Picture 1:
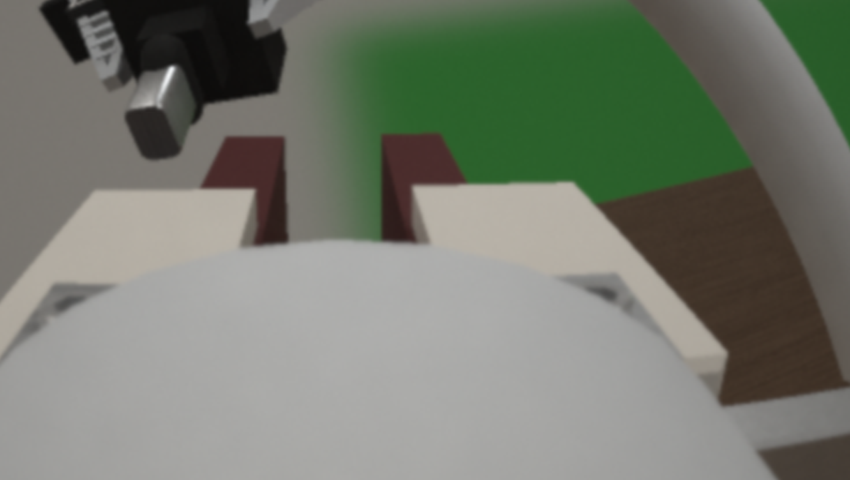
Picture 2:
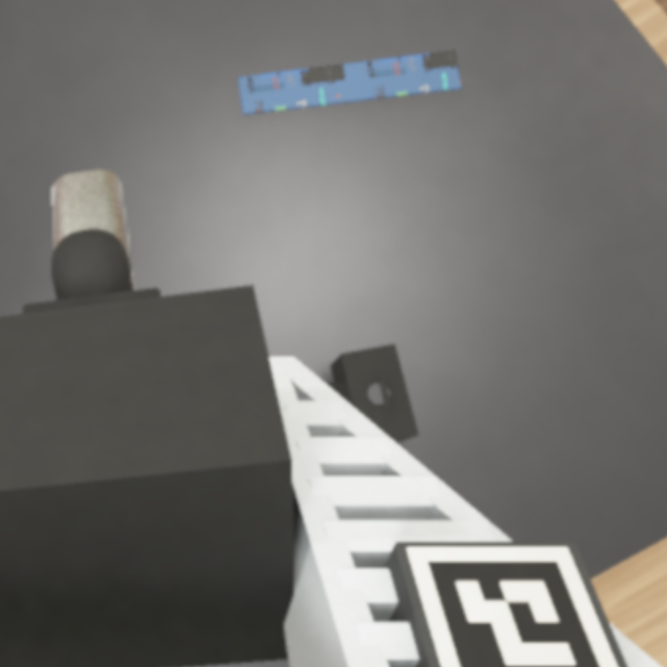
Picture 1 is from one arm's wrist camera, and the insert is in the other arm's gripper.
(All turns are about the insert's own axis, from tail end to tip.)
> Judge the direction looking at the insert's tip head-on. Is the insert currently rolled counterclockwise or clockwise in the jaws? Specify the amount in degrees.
10° clockwise
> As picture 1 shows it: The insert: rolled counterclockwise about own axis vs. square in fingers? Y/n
no
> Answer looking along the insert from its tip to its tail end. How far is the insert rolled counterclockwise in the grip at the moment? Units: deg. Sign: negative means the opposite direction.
-10
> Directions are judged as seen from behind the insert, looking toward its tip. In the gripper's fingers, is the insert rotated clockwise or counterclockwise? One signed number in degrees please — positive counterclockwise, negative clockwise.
10
